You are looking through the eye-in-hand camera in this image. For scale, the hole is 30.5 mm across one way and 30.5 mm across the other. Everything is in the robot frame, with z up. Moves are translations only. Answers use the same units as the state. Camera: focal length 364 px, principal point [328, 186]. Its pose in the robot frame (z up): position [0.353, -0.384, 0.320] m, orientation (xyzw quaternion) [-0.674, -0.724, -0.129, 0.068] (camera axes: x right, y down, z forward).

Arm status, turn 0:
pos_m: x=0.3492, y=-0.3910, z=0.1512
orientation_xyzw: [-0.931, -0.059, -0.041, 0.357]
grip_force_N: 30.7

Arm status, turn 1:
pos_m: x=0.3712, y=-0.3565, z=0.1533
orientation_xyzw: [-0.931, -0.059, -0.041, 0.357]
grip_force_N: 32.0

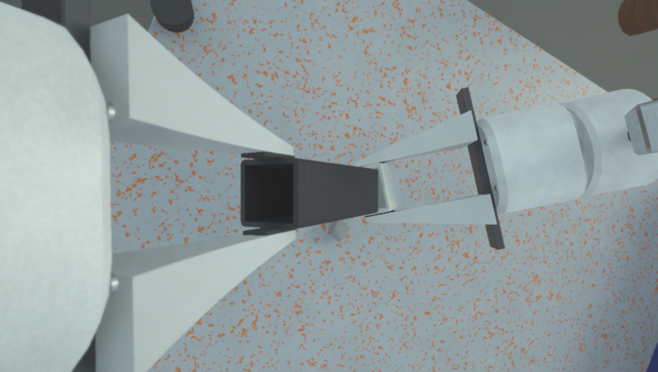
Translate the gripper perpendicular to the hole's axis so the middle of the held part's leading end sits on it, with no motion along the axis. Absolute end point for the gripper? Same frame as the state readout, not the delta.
x=0.3732, y=-0.3602, z=0.1500
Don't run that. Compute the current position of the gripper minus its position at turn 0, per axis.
x=0.0220, y=0.0345, z=0.0021
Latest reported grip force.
32.0 N
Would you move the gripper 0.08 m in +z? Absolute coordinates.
x=0.3712, y=-0.3565, z=0.2333
